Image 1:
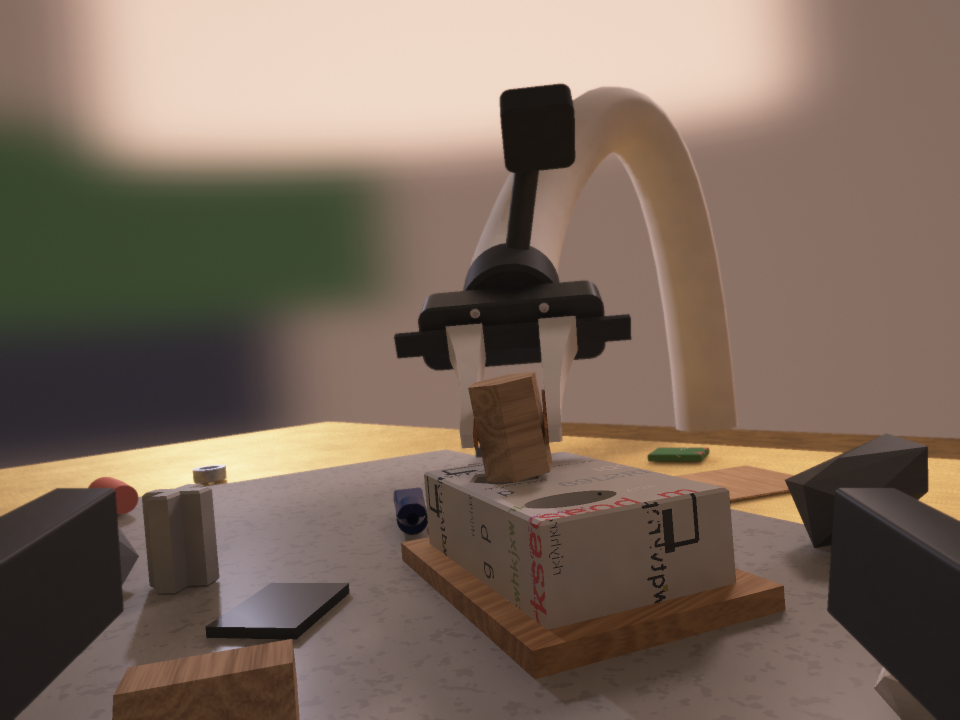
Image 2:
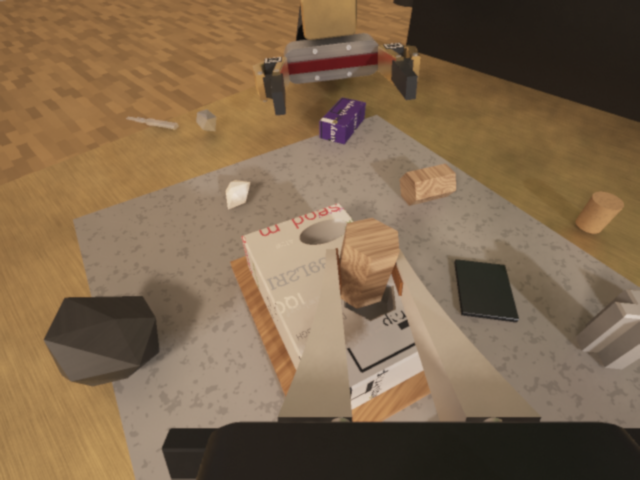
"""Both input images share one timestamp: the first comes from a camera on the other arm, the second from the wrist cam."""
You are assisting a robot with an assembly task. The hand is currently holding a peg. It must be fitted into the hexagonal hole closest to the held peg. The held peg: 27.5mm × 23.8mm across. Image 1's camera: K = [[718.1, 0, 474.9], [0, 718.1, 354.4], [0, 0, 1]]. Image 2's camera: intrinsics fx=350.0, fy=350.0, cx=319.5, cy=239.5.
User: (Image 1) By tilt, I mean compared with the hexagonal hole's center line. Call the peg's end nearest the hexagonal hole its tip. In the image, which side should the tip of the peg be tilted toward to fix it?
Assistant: Left

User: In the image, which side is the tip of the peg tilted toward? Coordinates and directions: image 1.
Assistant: Right

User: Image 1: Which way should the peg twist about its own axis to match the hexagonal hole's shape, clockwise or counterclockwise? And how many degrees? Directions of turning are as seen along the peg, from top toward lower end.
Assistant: 3 degrees counterclockwise

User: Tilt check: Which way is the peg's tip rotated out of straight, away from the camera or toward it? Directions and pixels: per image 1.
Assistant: The tip is rotated 3° away from the camera.

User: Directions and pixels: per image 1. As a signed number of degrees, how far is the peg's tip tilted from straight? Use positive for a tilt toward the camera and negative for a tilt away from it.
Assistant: -3°

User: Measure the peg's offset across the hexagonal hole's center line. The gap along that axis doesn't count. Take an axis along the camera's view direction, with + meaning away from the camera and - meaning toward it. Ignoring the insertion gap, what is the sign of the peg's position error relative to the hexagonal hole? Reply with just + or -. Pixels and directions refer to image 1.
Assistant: -

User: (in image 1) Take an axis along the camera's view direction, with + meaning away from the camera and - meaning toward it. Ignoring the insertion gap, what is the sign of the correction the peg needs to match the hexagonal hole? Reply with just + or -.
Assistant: +
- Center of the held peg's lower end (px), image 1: [520, 472]
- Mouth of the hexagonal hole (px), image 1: [505, 476]
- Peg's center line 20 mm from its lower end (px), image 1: [510, 420]
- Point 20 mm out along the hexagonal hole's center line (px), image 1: [501, 424]
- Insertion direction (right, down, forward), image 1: [0.08, 1.00, 0.01]
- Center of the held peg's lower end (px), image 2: [357, 287]
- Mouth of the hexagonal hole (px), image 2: [369, 295]
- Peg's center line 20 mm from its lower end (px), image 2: [365, 261]
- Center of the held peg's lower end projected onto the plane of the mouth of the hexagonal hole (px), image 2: [357, 289]
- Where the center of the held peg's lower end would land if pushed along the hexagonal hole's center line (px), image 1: [520, 477]

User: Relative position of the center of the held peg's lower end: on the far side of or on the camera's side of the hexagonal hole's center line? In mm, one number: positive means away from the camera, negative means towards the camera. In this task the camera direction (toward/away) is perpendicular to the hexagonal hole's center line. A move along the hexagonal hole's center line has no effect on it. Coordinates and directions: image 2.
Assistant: 2.4
